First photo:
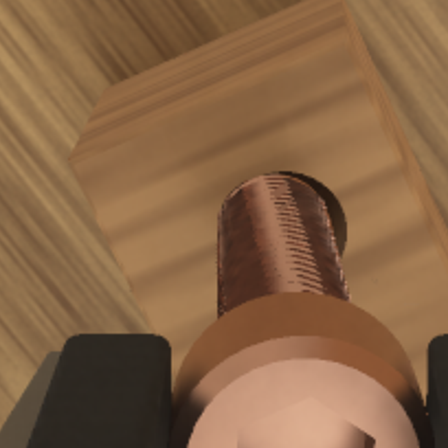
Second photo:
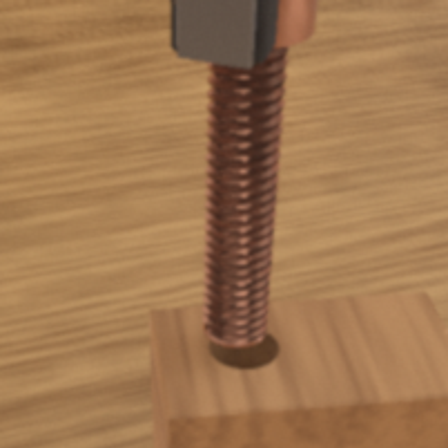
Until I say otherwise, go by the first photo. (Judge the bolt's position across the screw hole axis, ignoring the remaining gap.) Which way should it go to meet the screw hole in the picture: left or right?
Right
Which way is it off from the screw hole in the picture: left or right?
Left
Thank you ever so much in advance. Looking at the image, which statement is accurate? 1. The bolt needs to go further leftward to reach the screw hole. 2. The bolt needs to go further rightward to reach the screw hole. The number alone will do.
2
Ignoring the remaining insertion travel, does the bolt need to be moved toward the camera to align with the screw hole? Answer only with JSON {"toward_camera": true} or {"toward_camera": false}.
{"toward_camera": false}
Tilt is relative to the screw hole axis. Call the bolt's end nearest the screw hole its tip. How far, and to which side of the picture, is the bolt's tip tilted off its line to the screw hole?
2° to the left
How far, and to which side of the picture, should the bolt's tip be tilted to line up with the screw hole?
2° to the right
